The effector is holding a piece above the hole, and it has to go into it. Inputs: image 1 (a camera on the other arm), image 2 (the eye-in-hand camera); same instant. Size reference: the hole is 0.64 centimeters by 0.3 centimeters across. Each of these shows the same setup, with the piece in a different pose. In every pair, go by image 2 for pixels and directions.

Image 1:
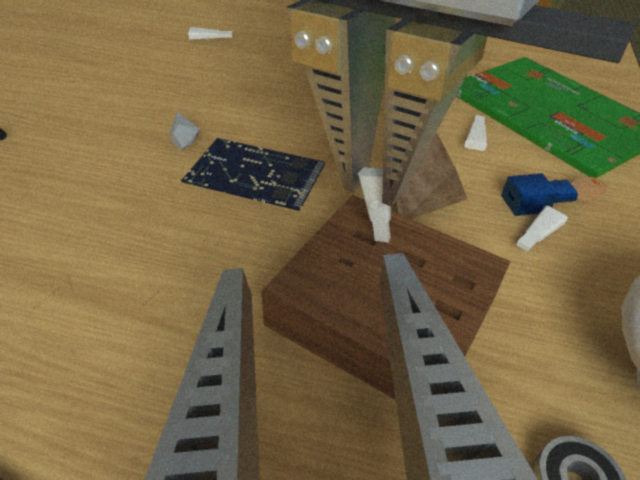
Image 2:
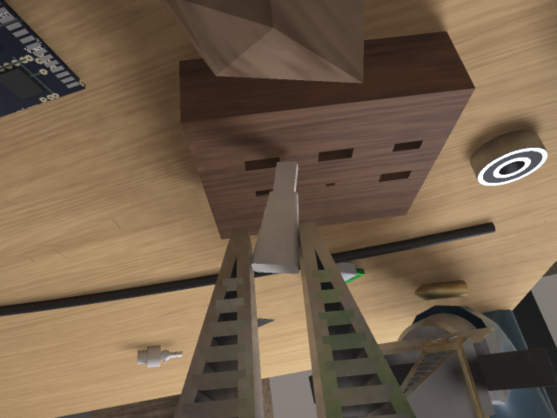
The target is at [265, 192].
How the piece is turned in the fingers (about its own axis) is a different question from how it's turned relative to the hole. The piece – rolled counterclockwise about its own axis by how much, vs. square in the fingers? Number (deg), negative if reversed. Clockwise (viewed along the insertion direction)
7.6

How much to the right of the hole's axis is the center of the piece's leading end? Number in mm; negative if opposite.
8.6

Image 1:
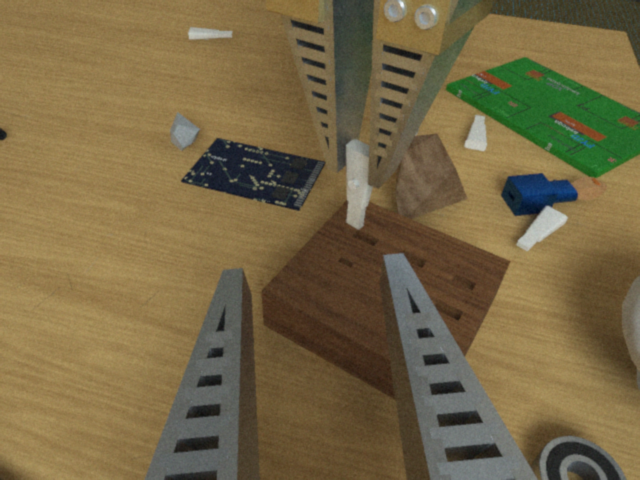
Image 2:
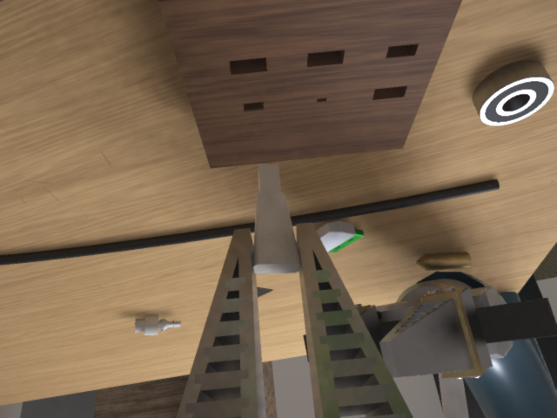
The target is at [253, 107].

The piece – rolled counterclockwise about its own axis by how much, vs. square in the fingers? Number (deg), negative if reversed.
-11.3

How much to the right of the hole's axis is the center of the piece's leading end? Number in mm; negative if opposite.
2.6

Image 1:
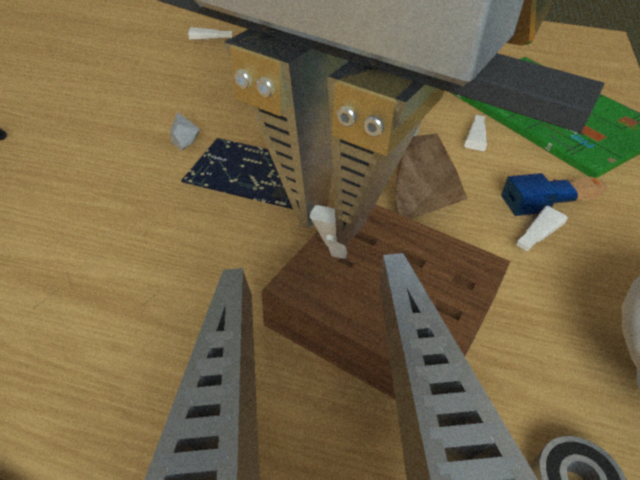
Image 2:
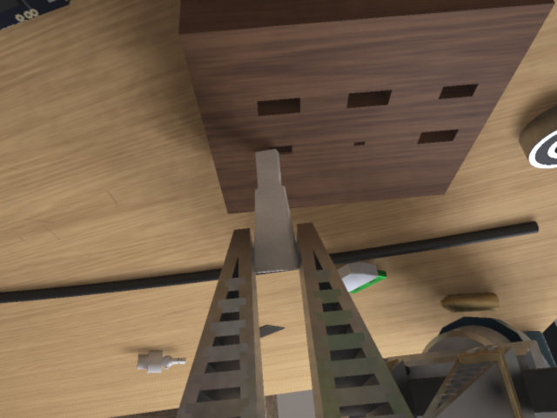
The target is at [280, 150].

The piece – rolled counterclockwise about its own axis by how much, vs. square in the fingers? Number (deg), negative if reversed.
14.3

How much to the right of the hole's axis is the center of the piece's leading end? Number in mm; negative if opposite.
-4.0

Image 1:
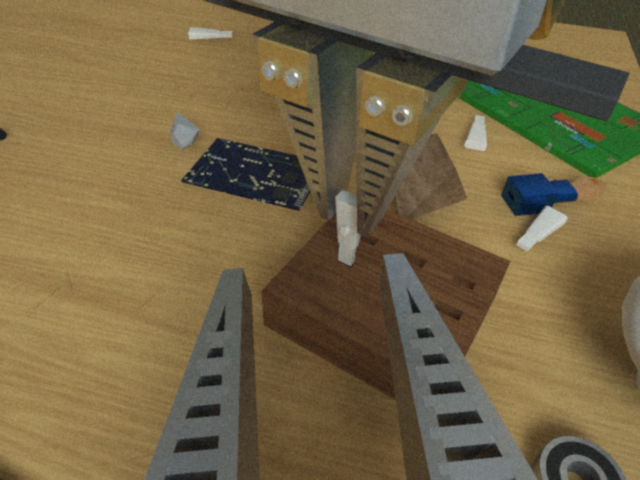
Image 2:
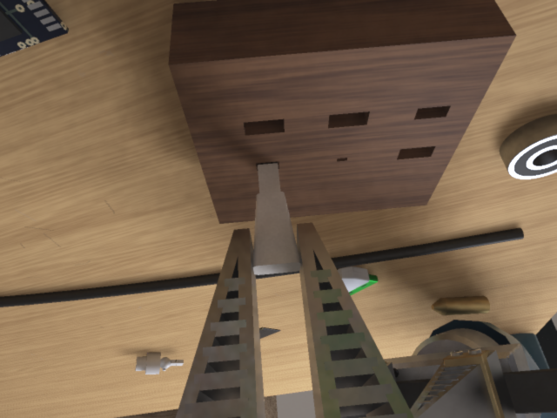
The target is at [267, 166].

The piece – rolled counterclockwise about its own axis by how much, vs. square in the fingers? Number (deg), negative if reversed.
0.0

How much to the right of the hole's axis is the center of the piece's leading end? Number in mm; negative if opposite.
0.0
